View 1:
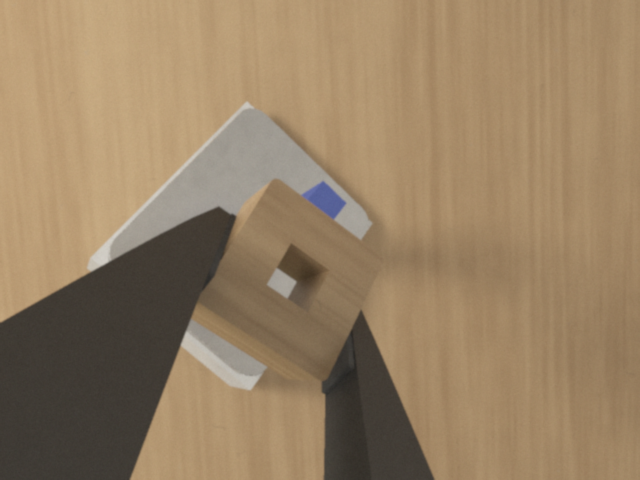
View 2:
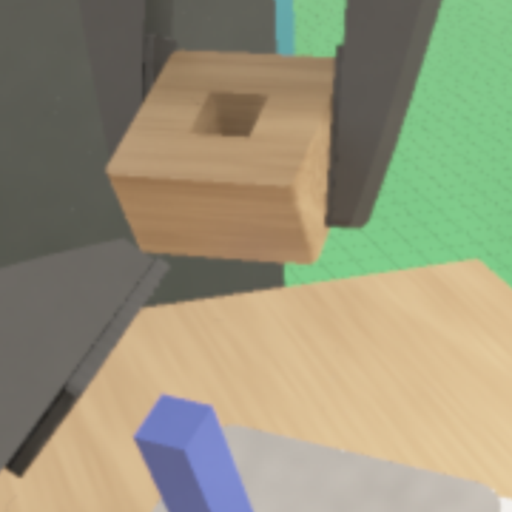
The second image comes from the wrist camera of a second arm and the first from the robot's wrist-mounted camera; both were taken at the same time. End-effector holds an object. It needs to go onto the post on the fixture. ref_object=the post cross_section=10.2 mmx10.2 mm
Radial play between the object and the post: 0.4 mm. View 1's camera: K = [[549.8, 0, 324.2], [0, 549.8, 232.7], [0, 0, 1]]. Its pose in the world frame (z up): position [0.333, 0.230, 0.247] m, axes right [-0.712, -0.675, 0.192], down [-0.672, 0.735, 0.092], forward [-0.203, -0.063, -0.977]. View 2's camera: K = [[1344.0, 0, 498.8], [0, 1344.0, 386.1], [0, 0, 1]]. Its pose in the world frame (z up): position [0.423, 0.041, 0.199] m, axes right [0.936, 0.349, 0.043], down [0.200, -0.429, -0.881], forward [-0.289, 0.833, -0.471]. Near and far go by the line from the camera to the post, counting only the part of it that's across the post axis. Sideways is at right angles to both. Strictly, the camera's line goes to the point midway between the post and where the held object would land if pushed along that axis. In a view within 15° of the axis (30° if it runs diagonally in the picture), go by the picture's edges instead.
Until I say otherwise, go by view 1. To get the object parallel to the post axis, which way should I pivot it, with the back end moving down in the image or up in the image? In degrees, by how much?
Down, 1°
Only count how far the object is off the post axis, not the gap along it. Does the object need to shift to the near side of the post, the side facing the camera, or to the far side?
far
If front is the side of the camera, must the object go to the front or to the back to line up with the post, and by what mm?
To the back, 35 mm.
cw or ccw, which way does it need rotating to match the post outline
cw
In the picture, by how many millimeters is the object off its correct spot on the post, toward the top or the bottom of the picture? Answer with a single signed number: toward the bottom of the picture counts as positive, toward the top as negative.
+15 mm
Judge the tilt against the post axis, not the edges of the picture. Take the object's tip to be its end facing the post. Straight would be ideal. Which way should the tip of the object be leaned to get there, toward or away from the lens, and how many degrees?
Away from the lens, 2°
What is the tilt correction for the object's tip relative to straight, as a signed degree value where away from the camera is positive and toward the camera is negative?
+2°
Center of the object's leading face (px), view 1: (268, 288)
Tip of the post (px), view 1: (326, 203)
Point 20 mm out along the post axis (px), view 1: (357, 186)
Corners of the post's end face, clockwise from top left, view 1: (323, 180), (346, 203), (328, 226), (304, 203)
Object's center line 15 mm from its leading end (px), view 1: (293, 279)
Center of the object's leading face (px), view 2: (255, 194)
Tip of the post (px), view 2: (172, 421)
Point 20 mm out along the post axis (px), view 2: (139, 342)
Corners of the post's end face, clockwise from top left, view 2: (161, 393), (212, 405), (184, 449), (132, 437)
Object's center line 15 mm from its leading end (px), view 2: (233, 128)
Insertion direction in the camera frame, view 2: [0.09, 0.66, 0.75]
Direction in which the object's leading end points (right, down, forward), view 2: [0.11, 0.63, 0.77]
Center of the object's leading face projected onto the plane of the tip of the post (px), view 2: (279, 273)
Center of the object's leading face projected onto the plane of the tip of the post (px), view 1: (244, 295)
